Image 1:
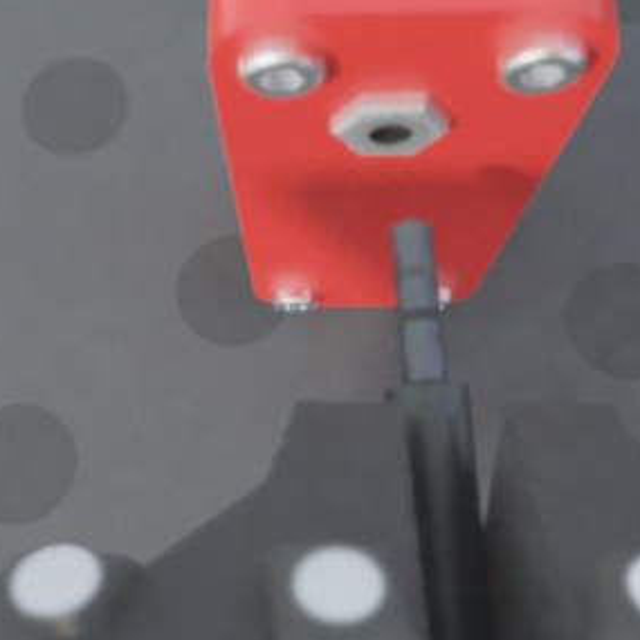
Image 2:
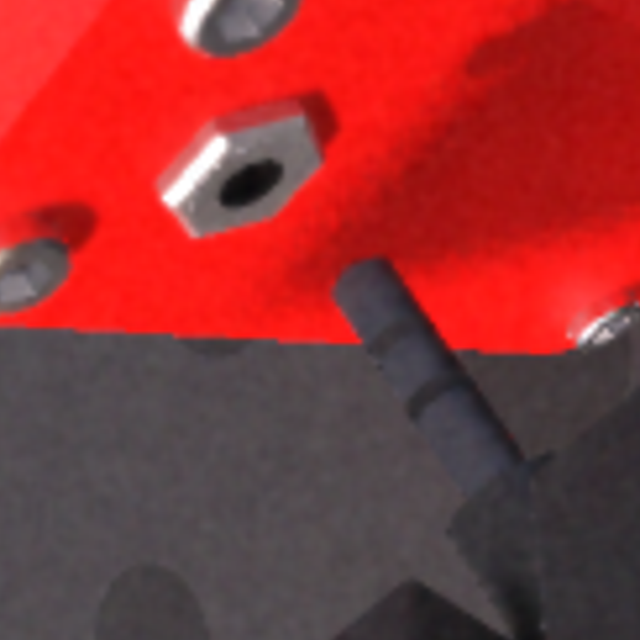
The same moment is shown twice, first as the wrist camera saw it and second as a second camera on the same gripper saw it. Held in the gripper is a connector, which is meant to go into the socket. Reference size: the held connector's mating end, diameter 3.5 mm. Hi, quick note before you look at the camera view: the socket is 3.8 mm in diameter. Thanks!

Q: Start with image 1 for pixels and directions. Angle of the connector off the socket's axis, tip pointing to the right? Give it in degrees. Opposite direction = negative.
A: -3

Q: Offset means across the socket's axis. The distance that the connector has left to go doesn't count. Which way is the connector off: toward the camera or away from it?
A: Away from the camera, 2.0 mm.

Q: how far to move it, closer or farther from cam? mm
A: closer, 2.0 mm

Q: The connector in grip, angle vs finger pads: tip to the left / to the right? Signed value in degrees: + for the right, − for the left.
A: -3

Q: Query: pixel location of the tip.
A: [410, 223]

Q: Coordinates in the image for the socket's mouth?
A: [390, 134]

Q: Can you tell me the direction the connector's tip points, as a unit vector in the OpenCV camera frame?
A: [-0.04, -0.97, 0.25]

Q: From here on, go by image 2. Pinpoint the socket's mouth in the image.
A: [250, 183]

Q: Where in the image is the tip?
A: [356, 272]

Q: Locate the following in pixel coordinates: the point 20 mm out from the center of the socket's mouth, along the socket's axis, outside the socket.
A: [438, 509]

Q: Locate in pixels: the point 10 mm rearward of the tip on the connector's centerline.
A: [462, 428]

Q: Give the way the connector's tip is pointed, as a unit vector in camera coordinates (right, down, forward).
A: [-0.49, -0.76, 0.43]

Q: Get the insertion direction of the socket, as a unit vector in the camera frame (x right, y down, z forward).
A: [-0.46, -0.79, 0.40]

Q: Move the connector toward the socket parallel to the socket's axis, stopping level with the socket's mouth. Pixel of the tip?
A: [293, 166]

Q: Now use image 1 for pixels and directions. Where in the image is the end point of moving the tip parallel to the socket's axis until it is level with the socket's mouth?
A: [408, 144]

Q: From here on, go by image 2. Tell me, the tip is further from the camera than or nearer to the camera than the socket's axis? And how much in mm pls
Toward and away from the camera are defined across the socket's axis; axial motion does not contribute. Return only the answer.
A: Further, 0.7 mm

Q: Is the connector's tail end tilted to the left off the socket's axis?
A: No

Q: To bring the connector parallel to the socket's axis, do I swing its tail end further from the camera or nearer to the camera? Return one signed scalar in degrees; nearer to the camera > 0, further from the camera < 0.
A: -2

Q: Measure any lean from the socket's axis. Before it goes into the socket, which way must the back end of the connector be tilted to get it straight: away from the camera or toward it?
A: The back end must be tilted 2° away from the camera.
